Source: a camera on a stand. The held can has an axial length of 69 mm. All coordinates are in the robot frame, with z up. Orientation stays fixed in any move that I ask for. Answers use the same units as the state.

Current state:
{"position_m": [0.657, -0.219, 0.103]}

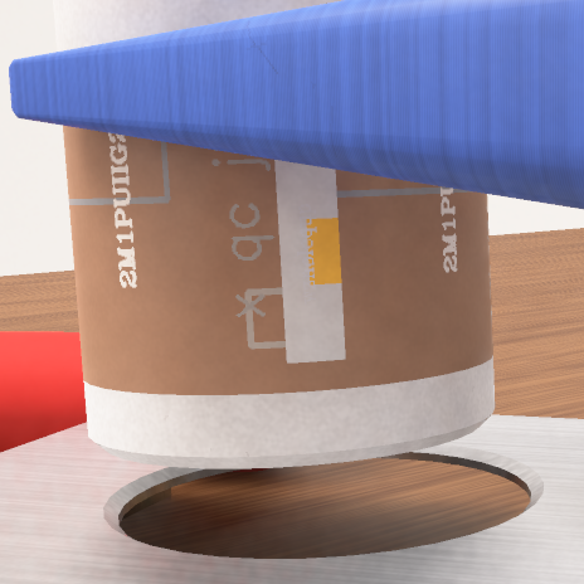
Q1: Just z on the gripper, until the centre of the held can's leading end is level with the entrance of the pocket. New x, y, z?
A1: [0.657, -0.219, 0.094]
